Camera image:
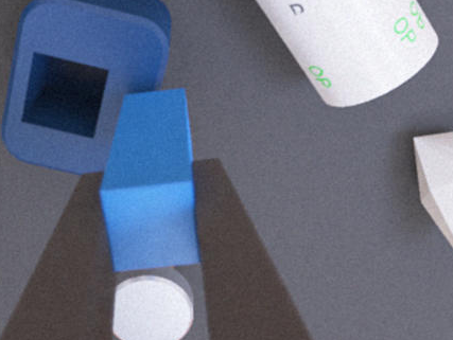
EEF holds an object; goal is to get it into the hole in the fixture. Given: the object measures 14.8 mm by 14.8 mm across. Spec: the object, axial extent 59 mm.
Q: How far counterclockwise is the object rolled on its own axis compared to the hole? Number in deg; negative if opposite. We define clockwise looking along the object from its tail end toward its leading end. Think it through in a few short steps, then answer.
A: Across its leading end, its midline runs from [129, 122] to [187, 116]
Matched to the hole, that would run from [129, 112] to [187, 126]
So it's rolled about 21° counterclockwise
Final answer: 21
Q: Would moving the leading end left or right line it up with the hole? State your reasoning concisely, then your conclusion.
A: Leading end at [158, 119], hole at [64, 96]
Gap along the axis ≈ 3.5 mm
Pushed straight in, it lands at [158, 114]
Its miss has a component of 95.7 px right
Scale that way ≈ 3.96 px/mm
Offset = 95.7 / 3.96 = 24.2 mm
Final answer: Left
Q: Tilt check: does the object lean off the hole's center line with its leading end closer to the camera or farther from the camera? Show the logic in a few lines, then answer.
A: Leading end at [158, 119]
50 mm back along its center line: [152, 206]
If it were straight, that would be at [147, 221]
The difference has a component of 15.9 px closer to the camera
At about 5.03 px/mm, that's 15.9 / 5.03 = 3.2 mm
Its tail end leans asin(3.2 / 50) = 4° that way, so its leading end points farther from the camera
Final answer: Farther
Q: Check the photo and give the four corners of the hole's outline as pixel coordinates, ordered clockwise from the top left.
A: [33, 51], [109, 69], [93, 139], [20, 121]
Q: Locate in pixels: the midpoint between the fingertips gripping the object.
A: [154, 192]
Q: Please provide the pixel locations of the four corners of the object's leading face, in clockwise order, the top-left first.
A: [124, 94], [184, 87], [191, 143], [133, 150]
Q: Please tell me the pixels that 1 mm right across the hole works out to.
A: 4.0
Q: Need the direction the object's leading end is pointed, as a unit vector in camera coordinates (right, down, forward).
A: [0.02, -0.30, 0.95]
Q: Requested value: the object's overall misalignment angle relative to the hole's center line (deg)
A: 4°
